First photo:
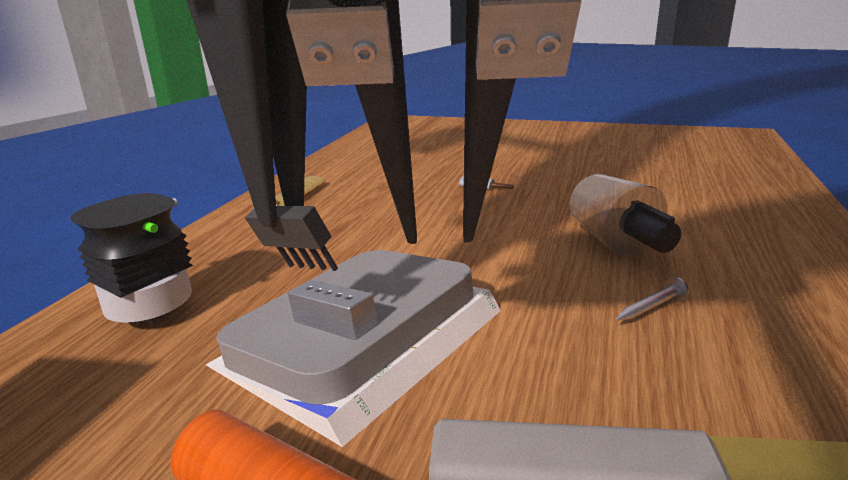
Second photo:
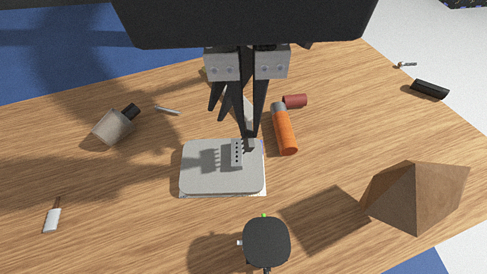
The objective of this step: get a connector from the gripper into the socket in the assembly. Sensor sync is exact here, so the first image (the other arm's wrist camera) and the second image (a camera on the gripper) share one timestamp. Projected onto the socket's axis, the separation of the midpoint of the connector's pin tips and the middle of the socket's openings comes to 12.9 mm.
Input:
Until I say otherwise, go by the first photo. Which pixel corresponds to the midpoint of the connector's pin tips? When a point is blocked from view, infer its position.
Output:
(312, 267)
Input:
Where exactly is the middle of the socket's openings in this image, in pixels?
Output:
(328, 292)
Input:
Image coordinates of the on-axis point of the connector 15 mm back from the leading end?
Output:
(291, 232)
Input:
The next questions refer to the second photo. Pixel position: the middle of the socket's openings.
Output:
(236, 151)
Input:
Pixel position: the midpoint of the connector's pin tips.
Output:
(242, 143)
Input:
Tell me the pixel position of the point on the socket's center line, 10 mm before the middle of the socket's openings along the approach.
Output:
(235, 147)
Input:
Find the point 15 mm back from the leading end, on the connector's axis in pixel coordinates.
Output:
(247, 137)
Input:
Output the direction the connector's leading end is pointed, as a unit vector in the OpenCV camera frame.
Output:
[-0.32, 0.42, 0.85]
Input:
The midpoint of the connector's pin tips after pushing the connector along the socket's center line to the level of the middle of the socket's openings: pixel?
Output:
(242, 149)
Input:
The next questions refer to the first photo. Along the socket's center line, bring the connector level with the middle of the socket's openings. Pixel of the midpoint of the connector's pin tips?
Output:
(320, 302)
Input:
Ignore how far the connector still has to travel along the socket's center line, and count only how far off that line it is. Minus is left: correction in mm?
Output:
3.4 mm
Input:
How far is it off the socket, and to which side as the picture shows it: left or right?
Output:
3.4 mm to the left
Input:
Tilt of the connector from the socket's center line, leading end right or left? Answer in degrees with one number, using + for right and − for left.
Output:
16
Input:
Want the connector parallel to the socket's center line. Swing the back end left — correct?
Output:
no
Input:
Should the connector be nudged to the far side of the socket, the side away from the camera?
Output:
Yes
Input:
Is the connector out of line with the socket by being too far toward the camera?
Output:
Yes
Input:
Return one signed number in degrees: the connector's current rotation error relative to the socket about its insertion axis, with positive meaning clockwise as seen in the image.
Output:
-5
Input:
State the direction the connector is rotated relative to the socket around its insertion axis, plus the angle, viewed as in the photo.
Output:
counterclockwise, 5°
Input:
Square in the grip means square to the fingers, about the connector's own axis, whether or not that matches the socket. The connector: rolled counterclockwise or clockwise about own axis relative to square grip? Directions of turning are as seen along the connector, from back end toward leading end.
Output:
counterclockwise
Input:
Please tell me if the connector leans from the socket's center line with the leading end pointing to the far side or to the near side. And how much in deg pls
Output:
12° to the far side
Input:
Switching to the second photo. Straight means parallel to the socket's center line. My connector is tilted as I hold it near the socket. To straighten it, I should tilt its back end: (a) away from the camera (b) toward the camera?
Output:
a
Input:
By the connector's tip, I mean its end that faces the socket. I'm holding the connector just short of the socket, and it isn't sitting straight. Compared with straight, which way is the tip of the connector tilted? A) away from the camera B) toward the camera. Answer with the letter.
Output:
A
